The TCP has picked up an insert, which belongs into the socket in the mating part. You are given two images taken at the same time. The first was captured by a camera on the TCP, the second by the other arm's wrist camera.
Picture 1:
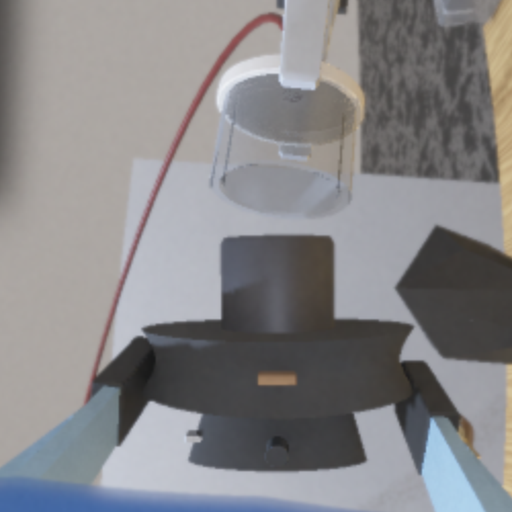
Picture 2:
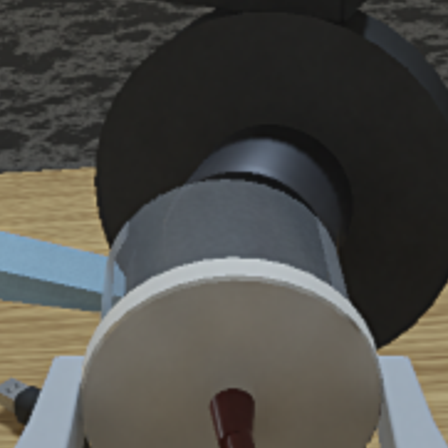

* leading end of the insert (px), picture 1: (277, 237)
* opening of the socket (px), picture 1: (279, 192)
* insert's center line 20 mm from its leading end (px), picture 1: (277, 332)
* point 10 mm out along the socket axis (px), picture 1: (274, 237)
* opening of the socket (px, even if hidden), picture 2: (222, 284)
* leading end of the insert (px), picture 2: (245, 251)
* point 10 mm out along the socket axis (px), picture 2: (219, 244)
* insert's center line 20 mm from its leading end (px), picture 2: (275, 198)
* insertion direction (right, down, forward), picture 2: [0.05, 0.48, -0.88]
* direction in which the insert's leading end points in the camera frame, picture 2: [-0.24, 0.35, -0.91]
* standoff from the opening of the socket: 9 mm
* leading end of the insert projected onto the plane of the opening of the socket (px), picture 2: (249, 287)
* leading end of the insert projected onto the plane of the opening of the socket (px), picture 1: (282, 199)
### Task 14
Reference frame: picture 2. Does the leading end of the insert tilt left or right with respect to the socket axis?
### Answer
left
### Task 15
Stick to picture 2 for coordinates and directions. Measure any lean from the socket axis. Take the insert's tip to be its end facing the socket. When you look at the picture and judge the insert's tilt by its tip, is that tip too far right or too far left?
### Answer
The tip is too far left.
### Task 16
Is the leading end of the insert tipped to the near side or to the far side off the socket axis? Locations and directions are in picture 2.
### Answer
near side
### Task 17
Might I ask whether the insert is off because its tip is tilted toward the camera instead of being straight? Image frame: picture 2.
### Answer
Yes
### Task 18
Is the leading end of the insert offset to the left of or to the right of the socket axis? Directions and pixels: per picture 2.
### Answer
right
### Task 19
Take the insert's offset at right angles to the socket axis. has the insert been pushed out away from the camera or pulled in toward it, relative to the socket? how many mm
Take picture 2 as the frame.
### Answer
pushed out away from the camera, 1 mm
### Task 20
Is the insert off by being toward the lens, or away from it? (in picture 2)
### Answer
Away from the lens, 1 mm.
